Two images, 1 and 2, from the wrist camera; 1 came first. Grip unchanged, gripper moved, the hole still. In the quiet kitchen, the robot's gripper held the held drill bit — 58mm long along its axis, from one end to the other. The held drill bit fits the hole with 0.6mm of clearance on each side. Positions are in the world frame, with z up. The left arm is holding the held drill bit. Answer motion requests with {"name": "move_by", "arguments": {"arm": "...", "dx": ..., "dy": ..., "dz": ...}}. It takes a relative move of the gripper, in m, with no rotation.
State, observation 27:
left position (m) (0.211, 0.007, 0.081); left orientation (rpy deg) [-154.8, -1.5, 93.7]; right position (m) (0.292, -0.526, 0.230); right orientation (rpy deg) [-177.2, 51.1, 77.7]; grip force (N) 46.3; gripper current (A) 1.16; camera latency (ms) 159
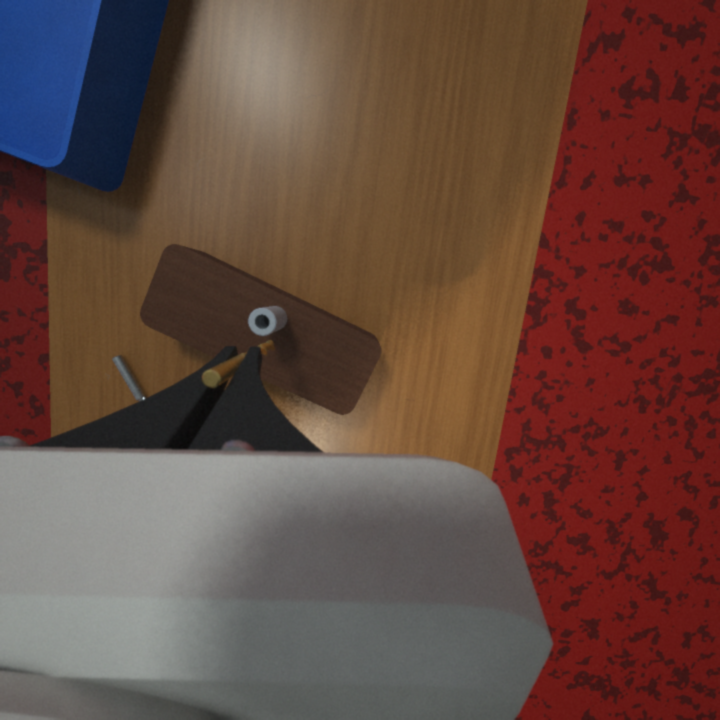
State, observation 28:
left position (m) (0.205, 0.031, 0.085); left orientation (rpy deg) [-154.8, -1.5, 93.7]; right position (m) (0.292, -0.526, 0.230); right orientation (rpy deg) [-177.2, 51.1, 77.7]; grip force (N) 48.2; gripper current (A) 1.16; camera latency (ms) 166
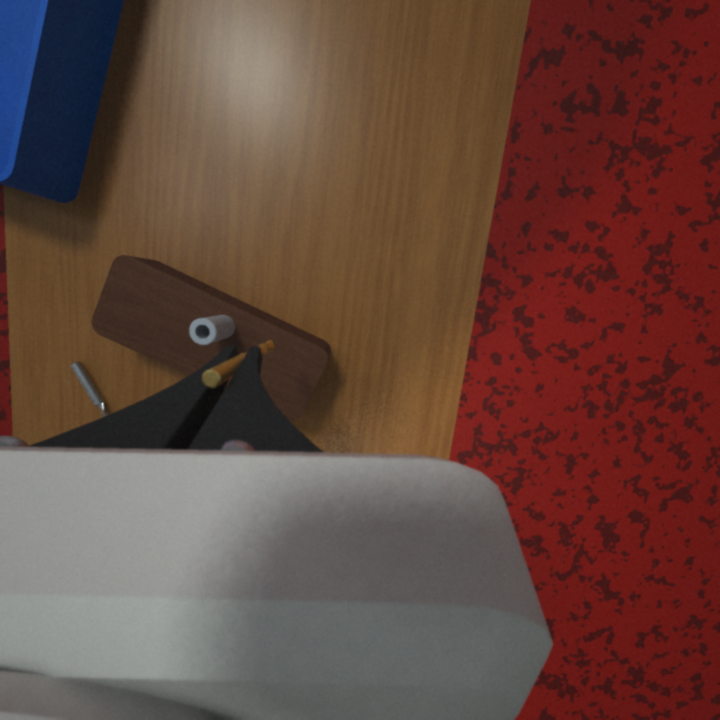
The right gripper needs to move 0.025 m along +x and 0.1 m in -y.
{"name": "move_by", "arguments": {"arm": "right", "dx": 0.025, "dy": -0.100, "dz": 0.000}}
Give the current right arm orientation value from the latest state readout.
[-177.2, 51.1, 77.7]
